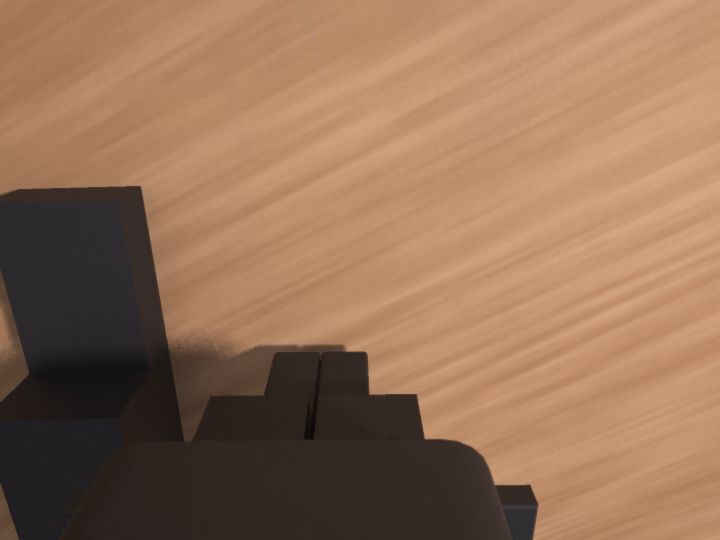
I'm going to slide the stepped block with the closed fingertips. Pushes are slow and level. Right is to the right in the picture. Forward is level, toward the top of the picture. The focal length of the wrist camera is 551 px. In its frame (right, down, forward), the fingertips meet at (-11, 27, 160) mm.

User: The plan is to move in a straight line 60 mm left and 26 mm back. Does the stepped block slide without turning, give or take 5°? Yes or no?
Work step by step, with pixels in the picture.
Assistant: The push goes from (321, 363) to (125, 440).
In the picture, it goes mostly left.
The center of mass is at (93, 382). Projected to the push's height, it's at (103, 370).
The push's line passes below the center of mass.
Pushing left, below the center of mass, turns it clockwise.
Answer: No

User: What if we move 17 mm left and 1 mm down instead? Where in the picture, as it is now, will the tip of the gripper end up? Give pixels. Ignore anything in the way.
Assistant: (264, 363)
